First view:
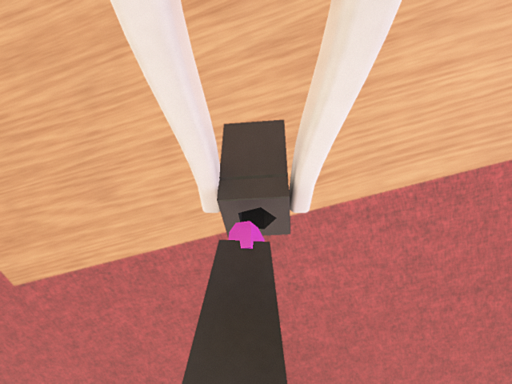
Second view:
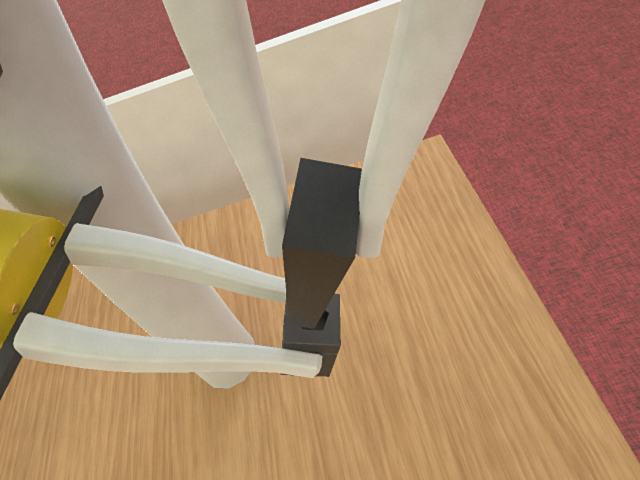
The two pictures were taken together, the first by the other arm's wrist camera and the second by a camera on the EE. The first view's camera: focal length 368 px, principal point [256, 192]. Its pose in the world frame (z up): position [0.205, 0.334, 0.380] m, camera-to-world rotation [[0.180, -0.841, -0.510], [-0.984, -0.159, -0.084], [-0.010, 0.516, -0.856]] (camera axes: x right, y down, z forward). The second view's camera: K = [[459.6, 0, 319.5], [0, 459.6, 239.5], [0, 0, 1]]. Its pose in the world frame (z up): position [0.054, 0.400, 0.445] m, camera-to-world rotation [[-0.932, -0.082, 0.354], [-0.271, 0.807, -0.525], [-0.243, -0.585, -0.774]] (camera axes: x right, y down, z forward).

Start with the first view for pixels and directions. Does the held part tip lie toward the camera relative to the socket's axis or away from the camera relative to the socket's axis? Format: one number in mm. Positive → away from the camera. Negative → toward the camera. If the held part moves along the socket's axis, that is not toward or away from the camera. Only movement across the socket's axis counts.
-4.5

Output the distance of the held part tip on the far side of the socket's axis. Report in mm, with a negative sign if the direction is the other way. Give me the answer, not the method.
-4.5

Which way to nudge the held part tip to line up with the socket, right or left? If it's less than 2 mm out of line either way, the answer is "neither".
right

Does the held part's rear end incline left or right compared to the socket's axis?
left

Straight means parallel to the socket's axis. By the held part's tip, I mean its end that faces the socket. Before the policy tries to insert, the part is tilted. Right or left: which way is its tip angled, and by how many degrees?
Right, 2 degrees

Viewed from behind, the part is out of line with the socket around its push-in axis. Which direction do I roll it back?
Counterclockwise

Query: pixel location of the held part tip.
[245, 227]

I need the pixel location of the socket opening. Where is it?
[256, 219]

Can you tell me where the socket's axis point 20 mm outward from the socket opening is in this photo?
[255, 267]

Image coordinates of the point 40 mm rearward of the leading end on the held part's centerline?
[238, 345]

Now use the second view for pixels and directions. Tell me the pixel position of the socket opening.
[312, 317]

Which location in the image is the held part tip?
[302, 316]

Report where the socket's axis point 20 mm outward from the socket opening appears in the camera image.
[317, 295]

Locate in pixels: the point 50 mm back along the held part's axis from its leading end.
[315, 255]

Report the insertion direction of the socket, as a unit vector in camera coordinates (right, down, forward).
[-0.11, 0.57, 0.81]

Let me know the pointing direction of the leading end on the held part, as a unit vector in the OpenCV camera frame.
[-0.12, 0.55, 0.83]

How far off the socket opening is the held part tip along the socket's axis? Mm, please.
6.7 mm

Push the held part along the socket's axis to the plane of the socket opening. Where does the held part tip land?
[301, 323]

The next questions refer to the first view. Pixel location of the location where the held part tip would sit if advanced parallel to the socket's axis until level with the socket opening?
[246, 211]

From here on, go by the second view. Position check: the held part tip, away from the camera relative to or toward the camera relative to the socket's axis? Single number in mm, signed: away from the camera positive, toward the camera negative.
-3.9

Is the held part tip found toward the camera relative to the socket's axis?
yes
